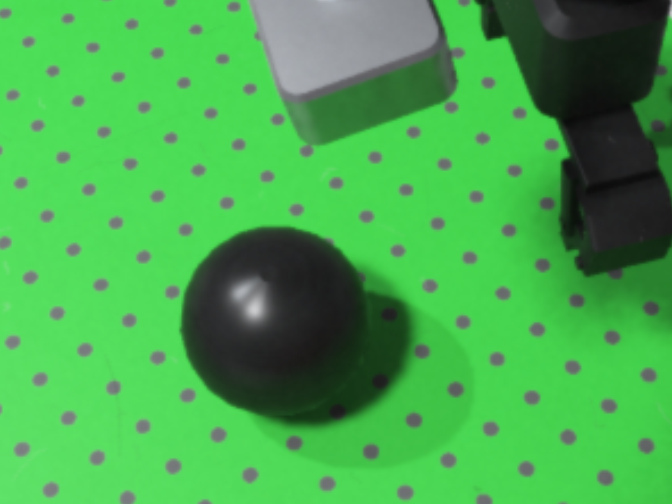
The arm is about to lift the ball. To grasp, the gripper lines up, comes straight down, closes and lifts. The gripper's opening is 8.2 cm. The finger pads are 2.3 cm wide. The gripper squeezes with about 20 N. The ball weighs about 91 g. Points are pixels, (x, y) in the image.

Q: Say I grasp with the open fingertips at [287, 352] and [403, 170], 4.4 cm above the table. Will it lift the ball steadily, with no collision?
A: No
